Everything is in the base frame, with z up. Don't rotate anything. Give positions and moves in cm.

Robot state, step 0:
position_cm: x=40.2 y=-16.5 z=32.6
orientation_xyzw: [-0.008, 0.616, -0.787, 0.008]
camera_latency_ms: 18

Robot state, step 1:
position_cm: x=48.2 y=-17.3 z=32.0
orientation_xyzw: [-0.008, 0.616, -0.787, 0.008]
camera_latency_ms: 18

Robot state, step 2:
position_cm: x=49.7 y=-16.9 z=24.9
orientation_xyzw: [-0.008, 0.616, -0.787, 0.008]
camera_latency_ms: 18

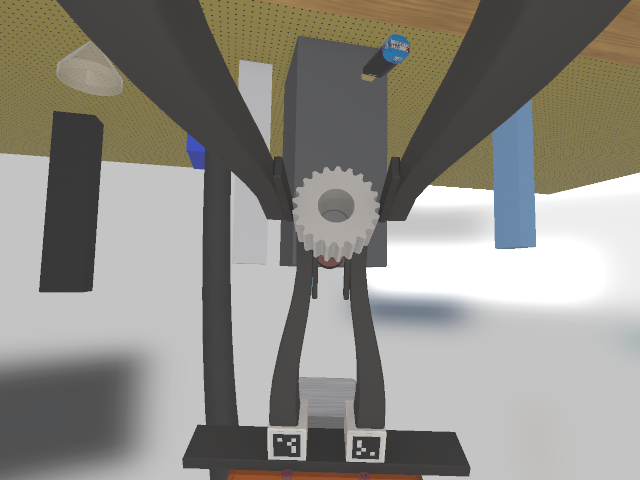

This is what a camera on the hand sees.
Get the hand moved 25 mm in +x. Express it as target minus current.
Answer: x=2.5 y=0.0 z=0.0
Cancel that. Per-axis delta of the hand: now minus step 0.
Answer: x=9.5 y=-0.4 z=-7.7
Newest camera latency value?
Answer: 18 ms
